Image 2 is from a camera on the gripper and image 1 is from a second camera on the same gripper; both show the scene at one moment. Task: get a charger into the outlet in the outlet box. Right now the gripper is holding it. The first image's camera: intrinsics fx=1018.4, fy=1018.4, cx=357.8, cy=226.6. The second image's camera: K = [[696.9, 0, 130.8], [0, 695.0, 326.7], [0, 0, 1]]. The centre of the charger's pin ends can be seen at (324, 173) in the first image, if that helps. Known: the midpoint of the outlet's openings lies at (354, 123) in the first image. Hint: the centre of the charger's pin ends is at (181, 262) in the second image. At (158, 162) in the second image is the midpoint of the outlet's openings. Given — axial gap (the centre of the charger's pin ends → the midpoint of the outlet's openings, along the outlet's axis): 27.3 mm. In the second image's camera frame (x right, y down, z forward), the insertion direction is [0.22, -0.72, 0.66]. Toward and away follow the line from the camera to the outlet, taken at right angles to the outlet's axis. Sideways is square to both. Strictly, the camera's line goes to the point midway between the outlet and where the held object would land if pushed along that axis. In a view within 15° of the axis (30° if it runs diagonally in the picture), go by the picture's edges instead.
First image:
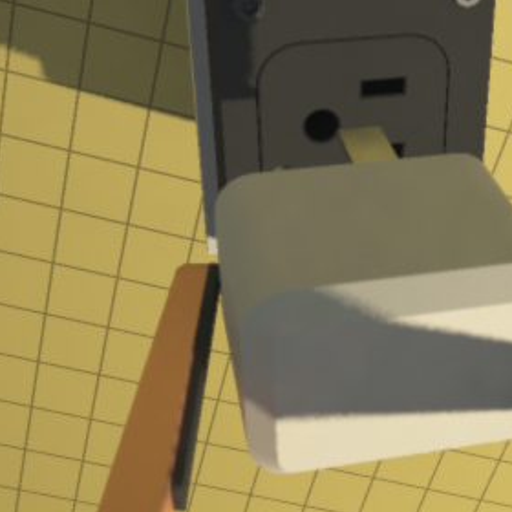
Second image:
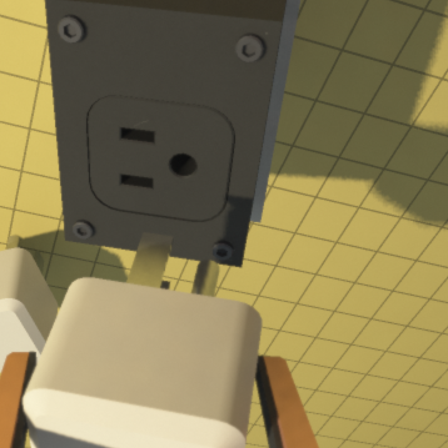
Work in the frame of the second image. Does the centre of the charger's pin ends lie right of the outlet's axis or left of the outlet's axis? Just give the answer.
right
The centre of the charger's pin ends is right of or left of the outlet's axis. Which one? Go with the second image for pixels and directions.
right
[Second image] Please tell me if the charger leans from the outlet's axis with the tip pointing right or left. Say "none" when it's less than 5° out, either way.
none
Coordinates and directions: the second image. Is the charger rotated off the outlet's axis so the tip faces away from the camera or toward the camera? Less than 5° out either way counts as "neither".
neither
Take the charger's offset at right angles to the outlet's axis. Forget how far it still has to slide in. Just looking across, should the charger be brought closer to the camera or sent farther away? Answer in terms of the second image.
closer
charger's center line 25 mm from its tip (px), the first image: (361, 262)
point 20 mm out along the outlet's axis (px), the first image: (381, 175)
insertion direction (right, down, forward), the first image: [-0.22, -0.50, 0.84]
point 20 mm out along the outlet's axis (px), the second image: (140, 214)
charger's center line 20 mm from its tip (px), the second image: (163, 330)
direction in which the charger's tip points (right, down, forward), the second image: [0.22, -0.72, 0.66]
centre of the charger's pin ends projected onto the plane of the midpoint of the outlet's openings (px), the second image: (201, 187)
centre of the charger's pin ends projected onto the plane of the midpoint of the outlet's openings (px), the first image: (294, 100)
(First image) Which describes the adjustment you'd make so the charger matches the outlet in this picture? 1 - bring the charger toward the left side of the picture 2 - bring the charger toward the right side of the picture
2
